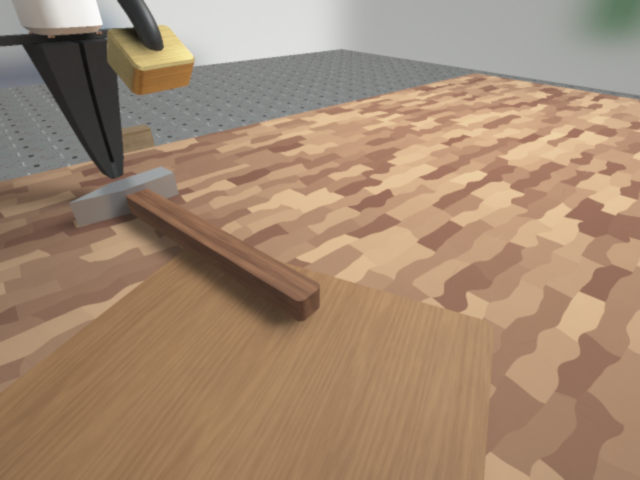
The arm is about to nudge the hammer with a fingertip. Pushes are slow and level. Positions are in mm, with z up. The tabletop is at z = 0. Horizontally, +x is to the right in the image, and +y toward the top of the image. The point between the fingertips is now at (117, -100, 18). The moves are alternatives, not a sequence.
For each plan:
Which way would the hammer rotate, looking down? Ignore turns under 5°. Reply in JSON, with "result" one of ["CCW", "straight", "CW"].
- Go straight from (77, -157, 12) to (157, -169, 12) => {"result": "CCW"}
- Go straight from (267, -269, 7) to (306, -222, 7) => {"result": "CCW"}
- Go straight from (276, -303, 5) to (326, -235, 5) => {"result": "CCW"}
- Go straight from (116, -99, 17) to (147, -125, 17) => {"result": "straight"}
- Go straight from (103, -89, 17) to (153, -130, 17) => {"result": "straight"}
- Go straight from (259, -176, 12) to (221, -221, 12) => {"result": "CW"}
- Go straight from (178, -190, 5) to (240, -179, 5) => {"result": "CCW"}
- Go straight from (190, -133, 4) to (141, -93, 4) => {"result": "CCW"}
